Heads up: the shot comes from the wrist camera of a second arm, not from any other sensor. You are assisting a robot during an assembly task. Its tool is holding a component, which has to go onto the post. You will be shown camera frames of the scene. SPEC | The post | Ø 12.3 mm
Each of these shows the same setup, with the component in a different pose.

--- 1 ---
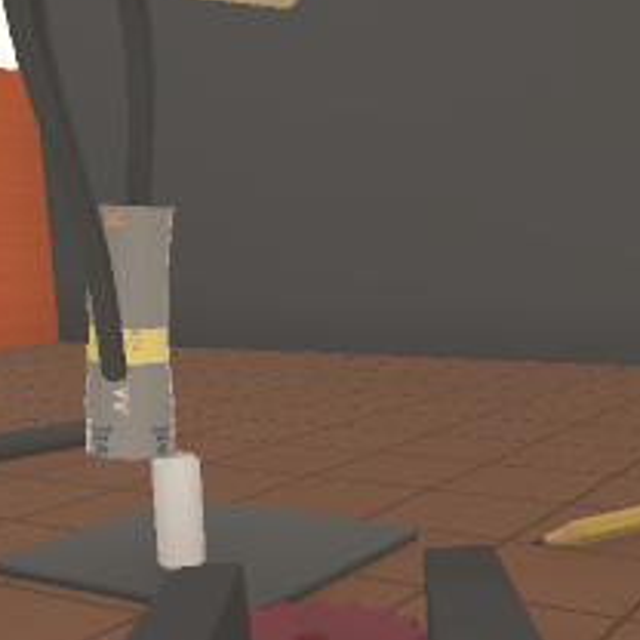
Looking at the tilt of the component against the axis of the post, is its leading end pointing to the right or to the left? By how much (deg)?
Left, 3 degrees
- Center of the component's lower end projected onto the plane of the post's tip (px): (130, 454)
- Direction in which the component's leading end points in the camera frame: [-0.04, 0.95, 0.31]
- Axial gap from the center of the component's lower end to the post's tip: 0.8 mm

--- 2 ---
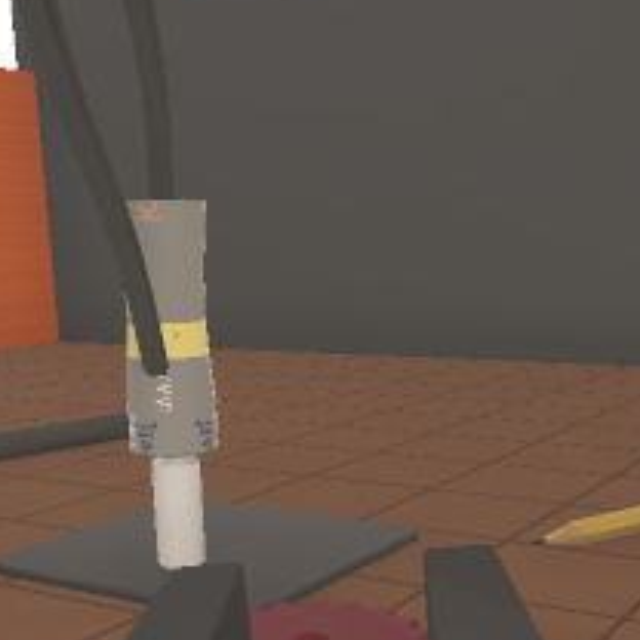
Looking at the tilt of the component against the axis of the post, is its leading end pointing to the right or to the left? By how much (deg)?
0 degrees
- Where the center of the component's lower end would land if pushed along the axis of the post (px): (175, 454)
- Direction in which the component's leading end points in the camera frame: [0.02, 0.95, 0.30]
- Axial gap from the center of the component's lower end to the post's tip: 1.7 mm

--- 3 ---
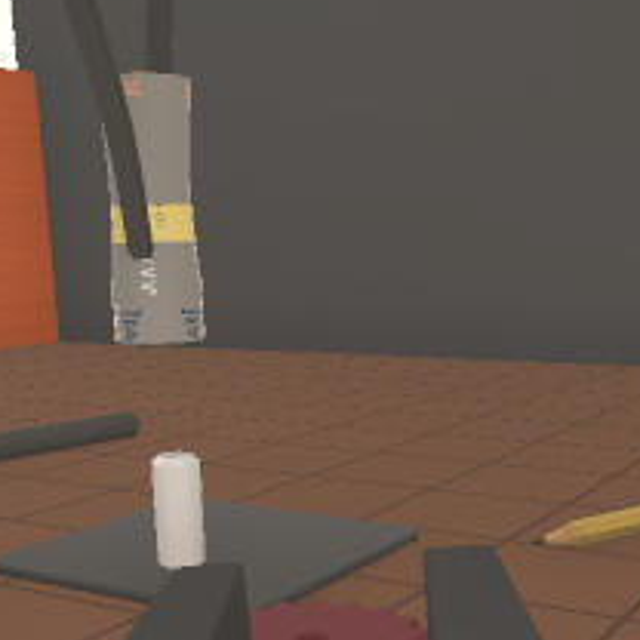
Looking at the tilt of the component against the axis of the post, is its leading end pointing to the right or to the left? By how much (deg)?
0 degrees
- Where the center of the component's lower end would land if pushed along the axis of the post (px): (167, 453)
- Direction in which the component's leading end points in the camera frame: [0.02, 0.96, 0.29]
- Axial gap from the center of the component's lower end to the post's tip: 28.5 mm

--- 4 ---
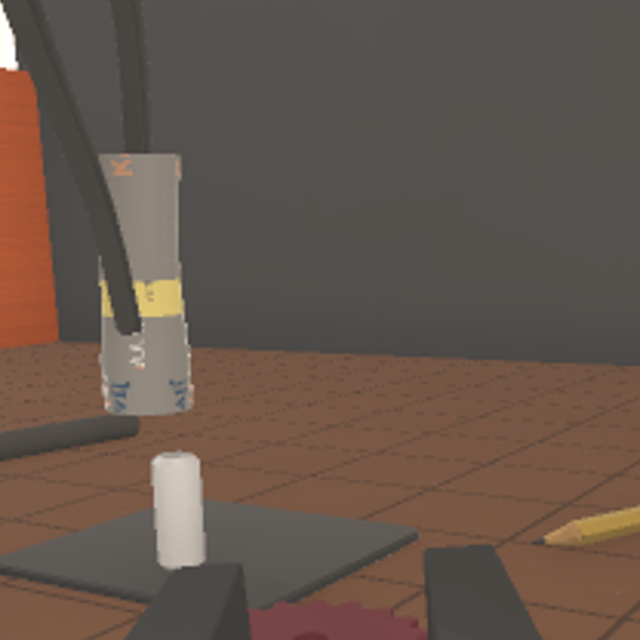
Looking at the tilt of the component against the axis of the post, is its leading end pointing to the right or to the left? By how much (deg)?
0 degrees
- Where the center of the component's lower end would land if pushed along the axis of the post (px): (152, 454)
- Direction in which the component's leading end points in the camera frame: [0.01, 0.94, 0.33]
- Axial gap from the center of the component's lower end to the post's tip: 11.9 mm

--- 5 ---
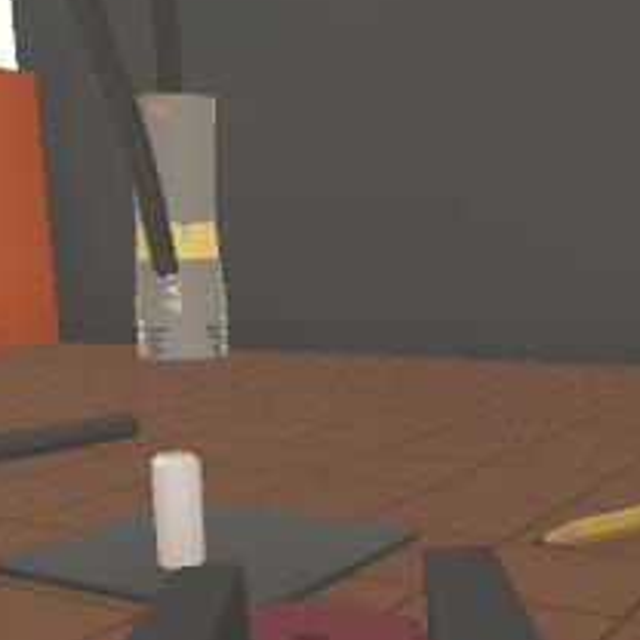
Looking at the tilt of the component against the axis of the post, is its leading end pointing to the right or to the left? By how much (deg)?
0 degrees
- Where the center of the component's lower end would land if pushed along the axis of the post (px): (189, 451)
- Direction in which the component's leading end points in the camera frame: [0.02, 0.95, 0.30]
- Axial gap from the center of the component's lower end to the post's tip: 24.5 mm

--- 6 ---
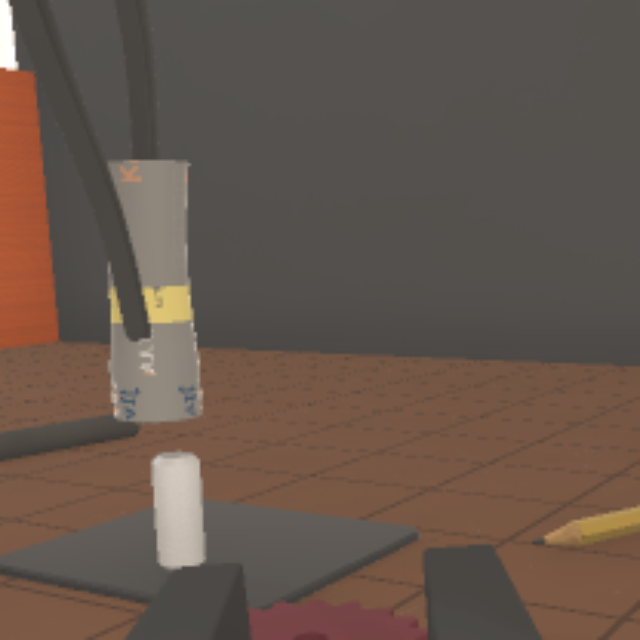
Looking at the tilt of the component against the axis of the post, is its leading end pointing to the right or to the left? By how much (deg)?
0 degrees
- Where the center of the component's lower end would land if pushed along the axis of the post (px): (161, 455)
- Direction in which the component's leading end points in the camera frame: [0.02, 0.95, 0.30]
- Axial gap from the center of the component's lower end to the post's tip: 10.1 mm

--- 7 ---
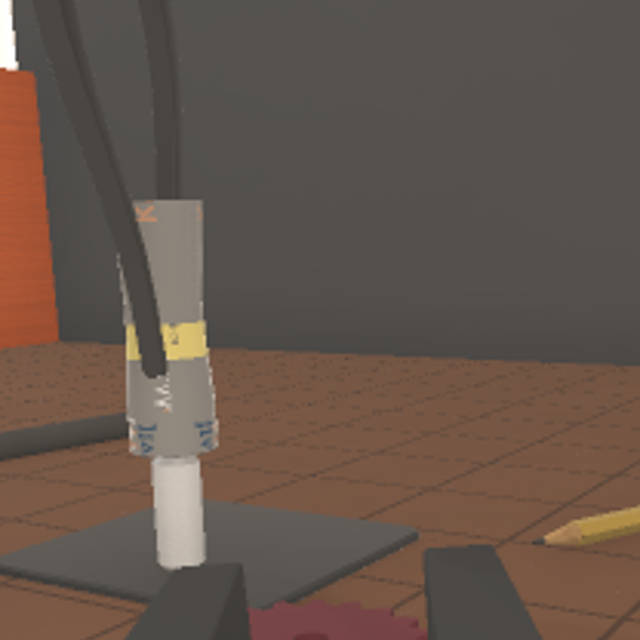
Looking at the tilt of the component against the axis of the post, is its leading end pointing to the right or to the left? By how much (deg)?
Right, 1 degree
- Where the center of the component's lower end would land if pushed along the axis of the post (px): (175, 454)
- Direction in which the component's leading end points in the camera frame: [0.04, 0.95, 0.30]
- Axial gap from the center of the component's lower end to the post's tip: 1.4 mm

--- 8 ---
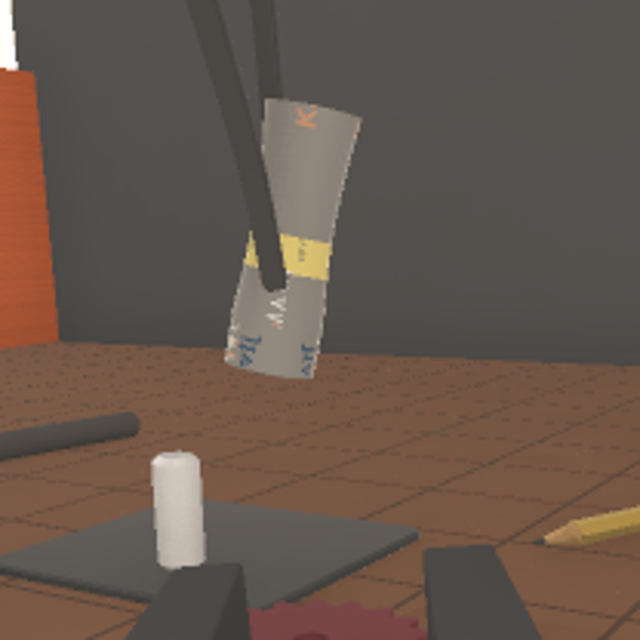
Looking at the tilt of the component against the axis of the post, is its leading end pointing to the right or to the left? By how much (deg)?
Left, 12 degrees
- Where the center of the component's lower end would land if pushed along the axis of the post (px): (272, 456)
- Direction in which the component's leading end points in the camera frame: [-0.19, 0.94, 0.30]
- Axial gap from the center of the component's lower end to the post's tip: 21.7 mm
